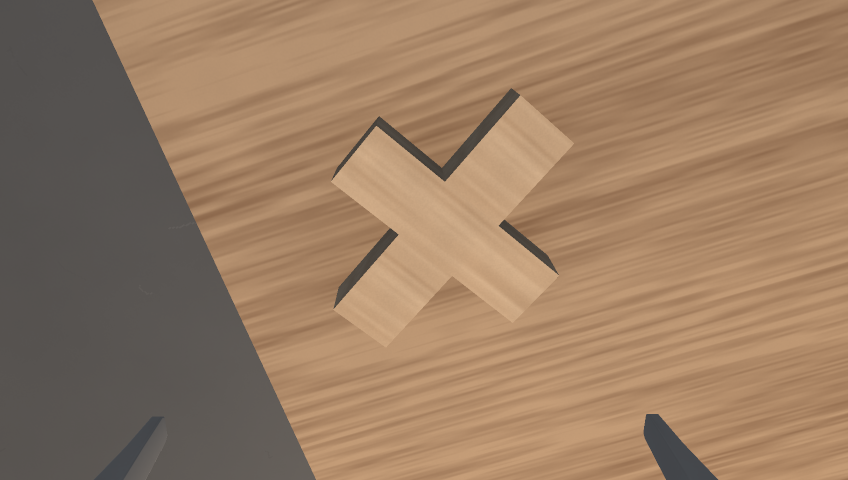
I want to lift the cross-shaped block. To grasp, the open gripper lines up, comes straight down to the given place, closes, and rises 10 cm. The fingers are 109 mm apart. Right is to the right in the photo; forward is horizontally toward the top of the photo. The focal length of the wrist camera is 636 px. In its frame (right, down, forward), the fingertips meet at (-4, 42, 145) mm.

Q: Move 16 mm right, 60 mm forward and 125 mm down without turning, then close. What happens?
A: A finger catches its edge, and pushes it aside.

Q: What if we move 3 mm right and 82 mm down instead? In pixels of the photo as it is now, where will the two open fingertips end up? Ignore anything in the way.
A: (259, 280) and (572, 280)

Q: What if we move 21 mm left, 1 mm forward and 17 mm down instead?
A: (104, 384) and (538, 382)
